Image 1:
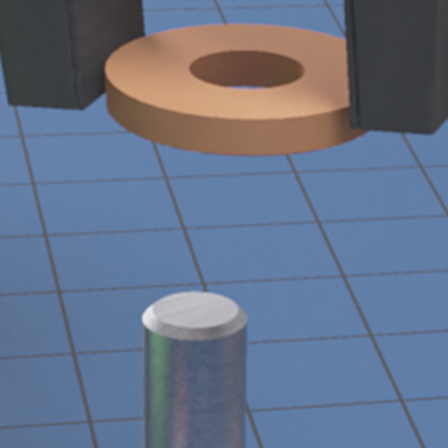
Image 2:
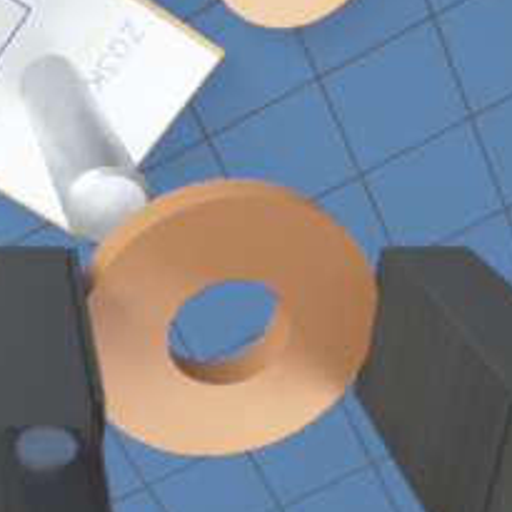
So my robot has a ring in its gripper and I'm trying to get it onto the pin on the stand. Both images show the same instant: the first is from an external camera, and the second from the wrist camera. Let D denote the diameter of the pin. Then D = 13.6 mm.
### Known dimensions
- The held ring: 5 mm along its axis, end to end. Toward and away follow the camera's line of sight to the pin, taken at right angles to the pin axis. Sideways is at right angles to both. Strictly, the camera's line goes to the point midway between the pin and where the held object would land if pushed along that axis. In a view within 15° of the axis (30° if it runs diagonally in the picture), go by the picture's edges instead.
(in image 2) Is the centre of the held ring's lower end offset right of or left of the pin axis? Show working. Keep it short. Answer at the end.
Leading end at [215, 310], pin at [110, 210]
Gap along the axis ≈ 29.3 mm
Pushed straight on, it lands at [154, 207]
Its miss has a component of 40.4 px right
Scale that way ≈ 6.76 px/mm
Offset = 40.4 / 6.76 = 6.0 mm
Answer: right

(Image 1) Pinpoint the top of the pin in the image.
[195, 309]

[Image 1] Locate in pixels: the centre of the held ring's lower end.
[246, 106]

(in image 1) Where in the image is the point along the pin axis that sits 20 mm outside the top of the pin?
[196, 167]

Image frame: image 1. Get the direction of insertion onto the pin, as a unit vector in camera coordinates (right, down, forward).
[-0.07, 0.92, 0.39]

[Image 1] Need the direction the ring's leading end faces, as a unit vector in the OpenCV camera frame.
[-0.07, 0.92, 0.39]

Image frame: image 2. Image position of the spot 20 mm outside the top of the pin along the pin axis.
[142, 277]

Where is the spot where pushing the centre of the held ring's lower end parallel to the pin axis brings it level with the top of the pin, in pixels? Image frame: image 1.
[243, 316]
